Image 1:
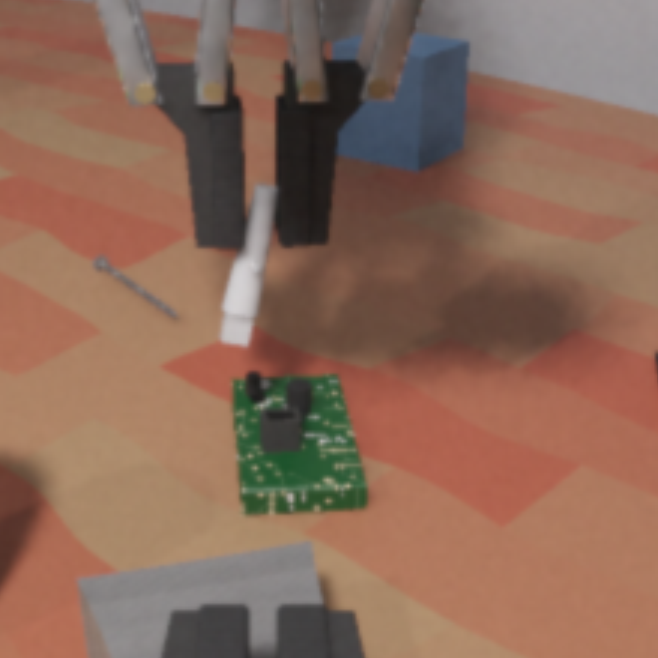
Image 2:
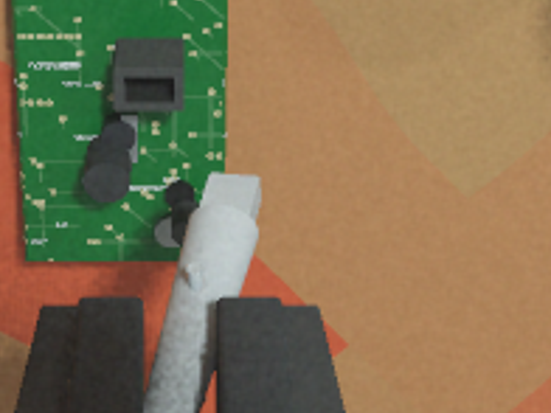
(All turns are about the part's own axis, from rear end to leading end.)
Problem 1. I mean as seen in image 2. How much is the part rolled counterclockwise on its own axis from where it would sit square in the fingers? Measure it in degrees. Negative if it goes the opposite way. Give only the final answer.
7
